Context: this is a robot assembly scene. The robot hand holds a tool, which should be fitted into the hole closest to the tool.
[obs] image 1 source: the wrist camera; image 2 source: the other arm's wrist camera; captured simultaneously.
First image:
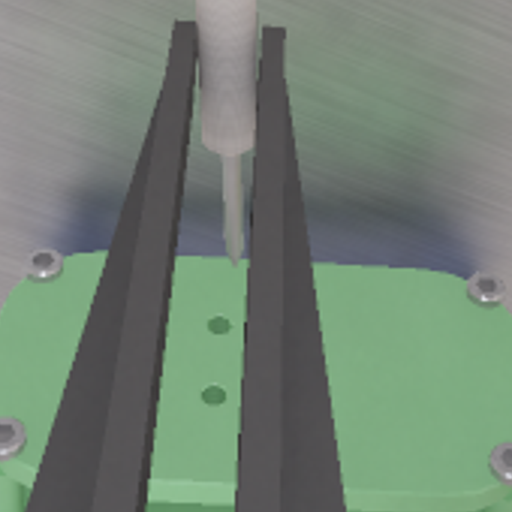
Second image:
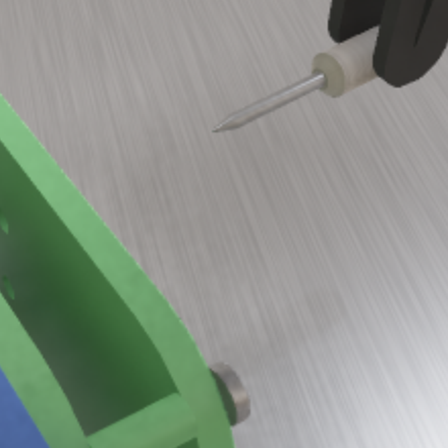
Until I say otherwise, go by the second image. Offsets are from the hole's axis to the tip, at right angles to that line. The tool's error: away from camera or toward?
Toward the camera.
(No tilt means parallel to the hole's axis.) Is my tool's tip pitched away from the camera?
No.
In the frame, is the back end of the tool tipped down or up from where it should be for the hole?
up
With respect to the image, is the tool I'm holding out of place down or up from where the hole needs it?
up
